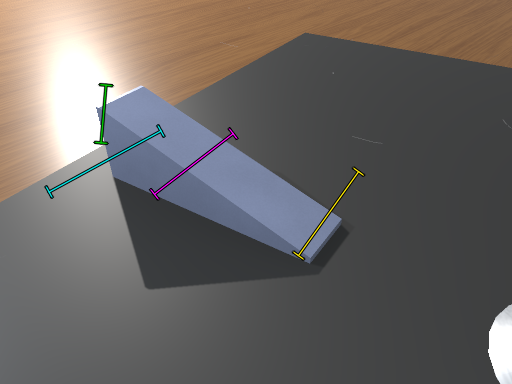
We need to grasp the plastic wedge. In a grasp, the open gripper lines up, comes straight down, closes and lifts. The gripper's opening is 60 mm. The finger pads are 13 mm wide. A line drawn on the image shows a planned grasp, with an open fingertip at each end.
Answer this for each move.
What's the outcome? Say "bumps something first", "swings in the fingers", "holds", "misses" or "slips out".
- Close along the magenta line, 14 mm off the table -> holds
